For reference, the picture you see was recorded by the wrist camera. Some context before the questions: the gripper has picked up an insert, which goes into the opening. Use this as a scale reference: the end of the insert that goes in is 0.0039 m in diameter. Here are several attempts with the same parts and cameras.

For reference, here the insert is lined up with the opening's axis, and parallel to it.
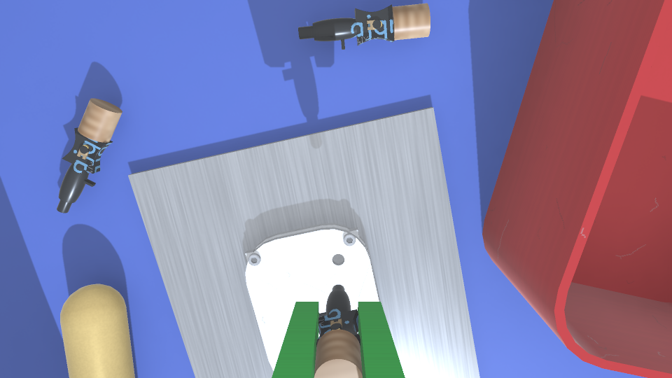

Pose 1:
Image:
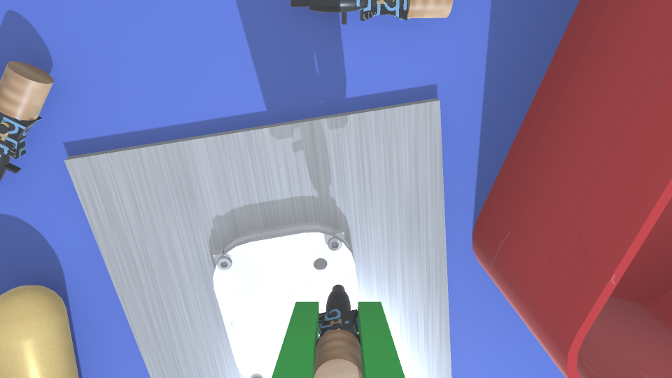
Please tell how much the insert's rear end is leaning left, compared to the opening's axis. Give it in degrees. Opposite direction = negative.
+5
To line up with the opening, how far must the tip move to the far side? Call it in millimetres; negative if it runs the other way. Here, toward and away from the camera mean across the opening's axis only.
-4.4
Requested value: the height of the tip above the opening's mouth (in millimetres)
9.1 mm

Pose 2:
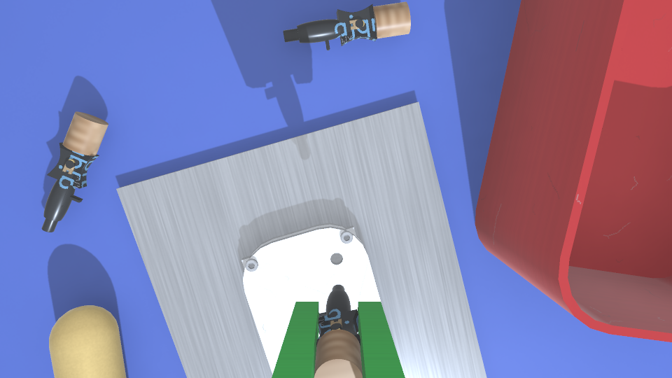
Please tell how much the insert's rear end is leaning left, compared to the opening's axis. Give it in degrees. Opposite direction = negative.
+5
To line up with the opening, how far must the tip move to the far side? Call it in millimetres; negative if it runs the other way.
-2.0
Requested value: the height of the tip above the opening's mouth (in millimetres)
22.8 mm
